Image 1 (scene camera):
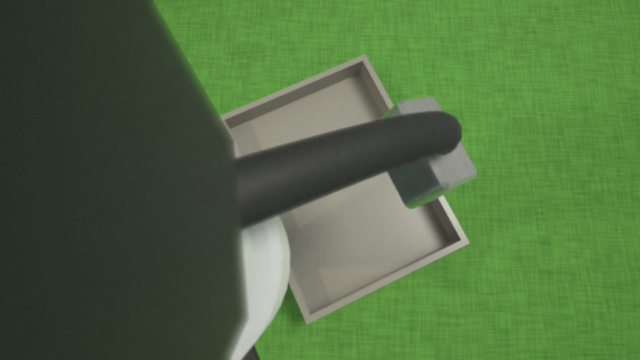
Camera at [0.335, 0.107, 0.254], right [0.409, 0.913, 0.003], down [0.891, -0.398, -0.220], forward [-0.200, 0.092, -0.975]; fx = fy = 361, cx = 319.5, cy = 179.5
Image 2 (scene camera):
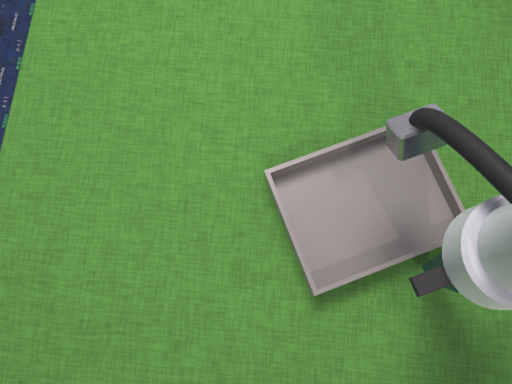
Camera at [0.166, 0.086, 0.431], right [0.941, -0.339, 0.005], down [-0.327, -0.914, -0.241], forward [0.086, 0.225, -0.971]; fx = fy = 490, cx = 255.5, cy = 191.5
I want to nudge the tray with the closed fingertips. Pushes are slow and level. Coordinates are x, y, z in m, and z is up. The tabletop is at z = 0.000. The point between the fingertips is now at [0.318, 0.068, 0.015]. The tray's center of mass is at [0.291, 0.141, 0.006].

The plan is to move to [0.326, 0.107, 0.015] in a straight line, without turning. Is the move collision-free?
No
